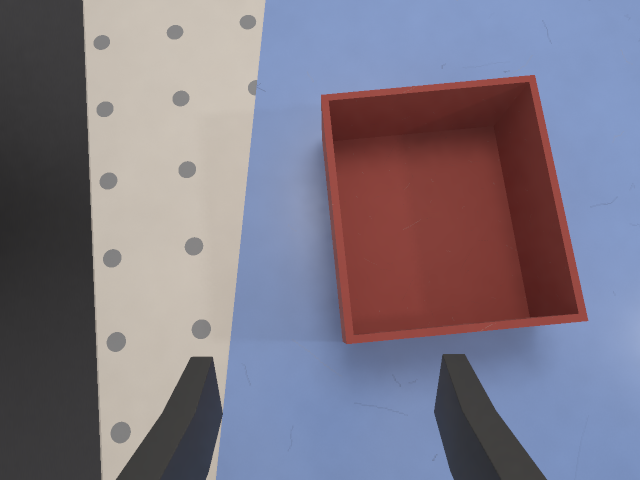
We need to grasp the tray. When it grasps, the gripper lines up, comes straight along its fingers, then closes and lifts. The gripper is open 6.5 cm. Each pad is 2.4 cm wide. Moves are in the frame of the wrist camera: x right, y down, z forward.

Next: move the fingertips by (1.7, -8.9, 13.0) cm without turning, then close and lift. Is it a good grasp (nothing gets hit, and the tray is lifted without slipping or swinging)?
Yes

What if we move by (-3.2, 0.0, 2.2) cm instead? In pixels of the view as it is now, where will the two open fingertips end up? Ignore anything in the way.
(140, 365) and (327, 363)

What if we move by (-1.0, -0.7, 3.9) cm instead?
(216, 334) and (385, 332)

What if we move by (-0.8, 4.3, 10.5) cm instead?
(248, 401) and (370, 400)

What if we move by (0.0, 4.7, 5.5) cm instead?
(248, 455) and (402, 453)

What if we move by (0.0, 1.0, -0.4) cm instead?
(215, 425) and (441, 423)
